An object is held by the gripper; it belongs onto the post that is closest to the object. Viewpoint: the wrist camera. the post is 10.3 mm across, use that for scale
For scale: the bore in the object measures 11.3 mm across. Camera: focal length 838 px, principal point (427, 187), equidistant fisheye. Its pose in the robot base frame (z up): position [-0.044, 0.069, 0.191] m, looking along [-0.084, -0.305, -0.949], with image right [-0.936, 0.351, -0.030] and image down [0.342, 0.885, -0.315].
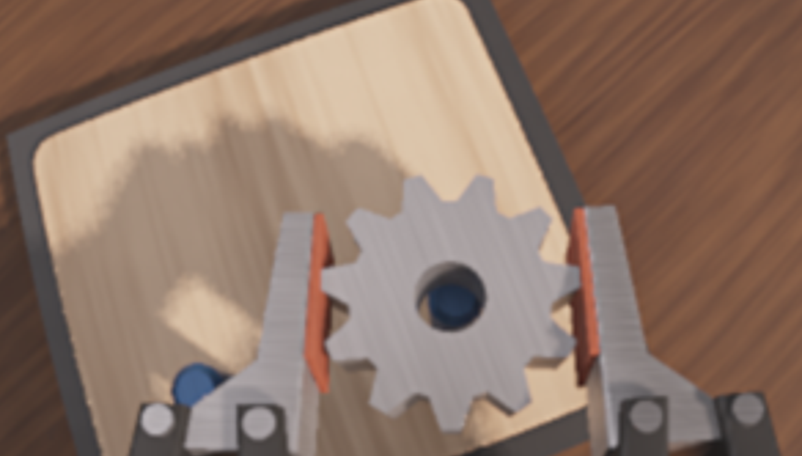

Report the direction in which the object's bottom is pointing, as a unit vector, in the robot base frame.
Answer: [0.00, 0.01, -1.00]
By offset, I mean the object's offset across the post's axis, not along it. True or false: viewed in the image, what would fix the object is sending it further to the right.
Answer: True
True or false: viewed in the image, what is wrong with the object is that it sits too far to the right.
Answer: False
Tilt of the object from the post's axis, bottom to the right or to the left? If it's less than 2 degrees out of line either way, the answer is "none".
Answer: none
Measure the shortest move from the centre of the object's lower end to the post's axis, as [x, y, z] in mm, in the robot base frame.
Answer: [-2.1, -3.1, 0.0]
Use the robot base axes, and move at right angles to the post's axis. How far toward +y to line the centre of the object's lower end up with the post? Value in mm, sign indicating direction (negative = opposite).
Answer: -3.1
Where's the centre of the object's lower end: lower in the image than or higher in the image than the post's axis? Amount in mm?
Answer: Lower, 3.6 mm
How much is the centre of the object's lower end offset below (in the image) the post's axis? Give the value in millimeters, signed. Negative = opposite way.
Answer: 3.6
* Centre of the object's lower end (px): (450, 316)
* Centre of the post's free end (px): (455, 296)
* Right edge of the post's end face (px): (475, 296)
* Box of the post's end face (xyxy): [435, 276, 475, 315]
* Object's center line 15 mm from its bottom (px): (450, 299)
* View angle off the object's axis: 10 degrees
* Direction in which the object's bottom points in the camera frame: [0.03, 0.32, 0.95]
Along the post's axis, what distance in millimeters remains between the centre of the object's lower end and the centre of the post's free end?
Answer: Hard to tell from nearly end-on: probably 0 to 13 mm. A side view would help.
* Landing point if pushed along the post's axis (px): (451, 316)
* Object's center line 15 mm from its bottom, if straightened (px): (450, 300)
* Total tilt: 0 degrees
